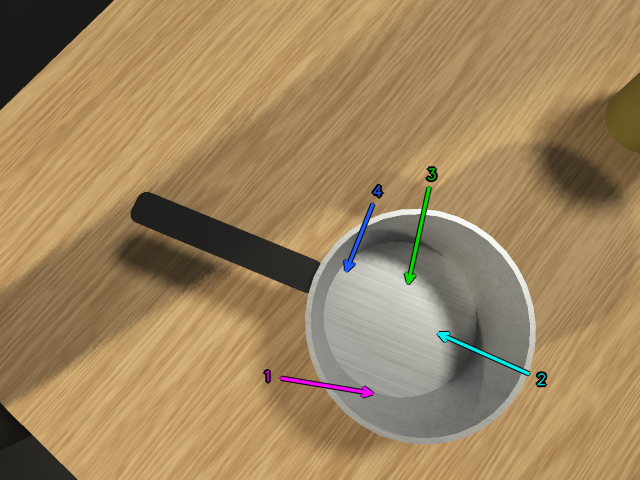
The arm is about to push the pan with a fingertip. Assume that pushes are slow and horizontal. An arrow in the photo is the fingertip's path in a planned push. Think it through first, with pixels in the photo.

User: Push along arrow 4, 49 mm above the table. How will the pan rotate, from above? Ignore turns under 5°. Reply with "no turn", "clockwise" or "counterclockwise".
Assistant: Center of mass: (395, 313)
Path: (372, 204) to (346, 270)
Looking along the push, its line passes 45 mm right of the center of mass.
Pushing on the right turns it counterclockwise.
Answer: counterclockwise
